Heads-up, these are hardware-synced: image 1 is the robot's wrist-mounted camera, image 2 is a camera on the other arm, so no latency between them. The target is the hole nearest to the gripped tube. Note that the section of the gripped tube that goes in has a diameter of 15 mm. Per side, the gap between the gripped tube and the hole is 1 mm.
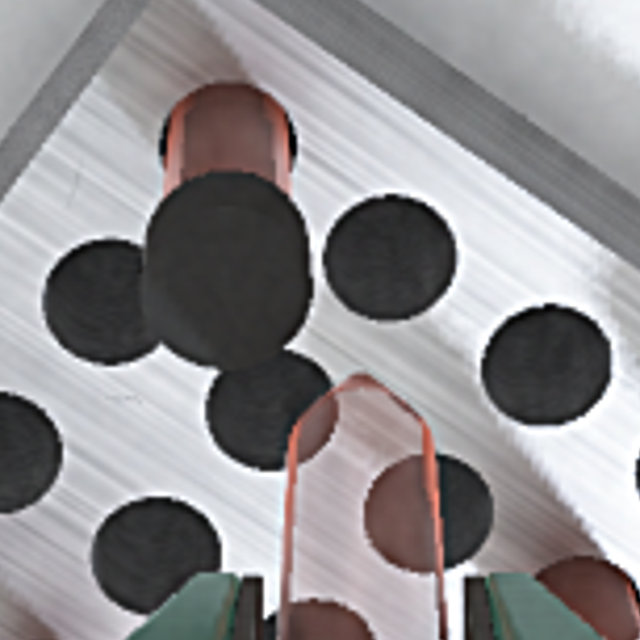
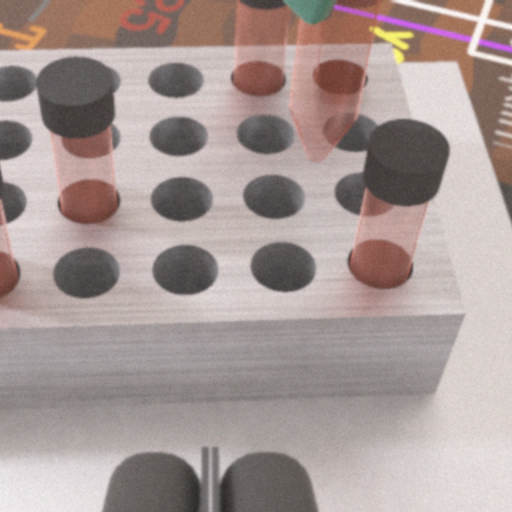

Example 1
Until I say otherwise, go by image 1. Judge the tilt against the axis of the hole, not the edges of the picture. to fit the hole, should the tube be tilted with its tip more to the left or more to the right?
left

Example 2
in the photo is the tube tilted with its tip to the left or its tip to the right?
right

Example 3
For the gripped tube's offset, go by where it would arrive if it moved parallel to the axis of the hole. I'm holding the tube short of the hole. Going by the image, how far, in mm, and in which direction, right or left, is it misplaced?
5.6 mm, left

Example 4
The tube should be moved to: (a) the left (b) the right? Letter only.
b

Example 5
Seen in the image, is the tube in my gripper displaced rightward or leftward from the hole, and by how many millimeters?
Leftward, 5.6 mm

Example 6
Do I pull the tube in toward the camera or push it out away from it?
Push it out away from the camera, 1.5 mm.

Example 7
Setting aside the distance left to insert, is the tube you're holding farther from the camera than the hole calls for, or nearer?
Nearer

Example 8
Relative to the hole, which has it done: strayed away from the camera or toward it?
toward
